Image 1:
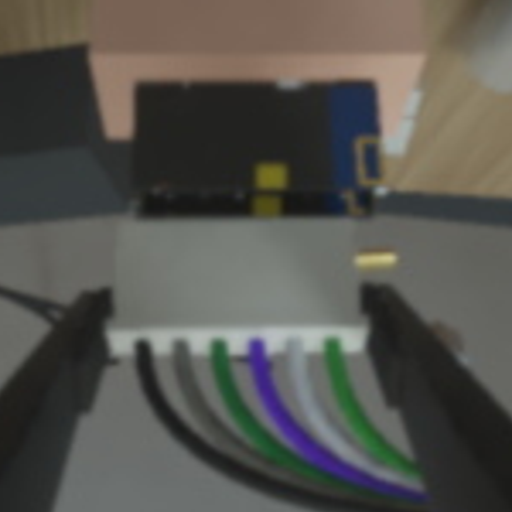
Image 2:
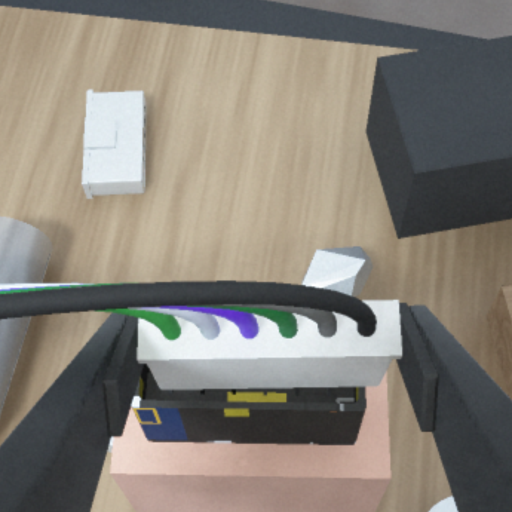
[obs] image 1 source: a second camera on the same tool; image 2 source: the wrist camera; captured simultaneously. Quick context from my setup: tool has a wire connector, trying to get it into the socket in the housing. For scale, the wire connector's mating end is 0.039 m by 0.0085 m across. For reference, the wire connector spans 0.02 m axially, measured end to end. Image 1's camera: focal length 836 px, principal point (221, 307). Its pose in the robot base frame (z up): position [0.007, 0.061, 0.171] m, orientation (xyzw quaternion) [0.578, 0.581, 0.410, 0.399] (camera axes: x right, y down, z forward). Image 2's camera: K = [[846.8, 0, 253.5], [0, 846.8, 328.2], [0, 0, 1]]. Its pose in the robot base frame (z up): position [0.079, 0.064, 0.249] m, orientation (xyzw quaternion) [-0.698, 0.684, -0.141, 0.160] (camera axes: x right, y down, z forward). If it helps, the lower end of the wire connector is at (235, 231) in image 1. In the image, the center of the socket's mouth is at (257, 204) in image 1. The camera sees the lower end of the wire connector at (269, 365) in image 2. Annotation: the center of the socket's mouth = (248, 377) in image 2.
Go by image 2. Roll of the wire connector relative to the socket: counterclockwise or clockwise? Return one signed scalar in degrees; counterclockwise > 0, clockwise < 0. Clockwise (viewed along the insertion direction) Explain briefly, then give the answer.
Across its leading end, its midline runs from (159, 367) to (379, 363)
Matched to the socket, that would run from (159, 363) to (379, 367)
So it's rolled about 2° counterclockwise
So: +2
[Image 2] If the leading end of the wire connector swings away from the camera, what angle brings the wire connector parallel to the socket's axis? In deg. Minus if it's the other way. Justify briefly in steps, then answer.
If it were straight, the wire connector would be seen about 22° from end-on
It's seen about 16° from end-on
Its tail end leans 22 - 16 = 6° toward the camera, so its leading end points away from the camera
So: -6
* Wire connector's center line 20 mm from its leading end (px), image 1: (237, 339)
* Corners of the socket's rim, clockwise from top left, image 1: (139, 192), (378, 191), (368, 216), (143, 217)
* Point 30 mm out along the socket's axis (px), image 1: (262, 374)
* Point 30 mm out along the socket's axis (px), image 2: (242, 305)
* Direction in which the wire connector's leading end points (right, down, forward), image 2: [0.02, 0.31, 0.95]
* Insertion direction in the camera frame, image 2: [0.02, 0.42, 0.91]
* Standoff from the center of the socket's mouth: 4.9 mm
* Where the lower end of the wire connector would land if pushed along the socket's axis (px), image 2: (269, 375)
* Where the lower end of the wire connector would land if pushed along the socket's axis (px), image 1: (235, 206)
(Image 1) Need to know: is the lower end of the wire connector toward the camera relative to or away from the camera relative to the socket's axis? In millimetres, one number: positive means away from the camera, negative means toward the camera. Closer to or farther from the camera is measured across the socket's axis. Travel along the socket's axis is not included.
+0.4
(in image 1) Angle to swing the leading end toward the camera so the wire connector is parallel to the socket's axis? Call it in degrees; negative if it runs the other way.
+7
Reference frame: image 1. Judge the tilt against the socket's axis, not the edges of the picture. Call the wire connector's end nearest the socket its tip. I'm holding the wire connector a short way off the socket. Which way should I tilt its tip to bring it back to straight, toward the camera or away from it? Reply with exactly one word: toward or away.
toward
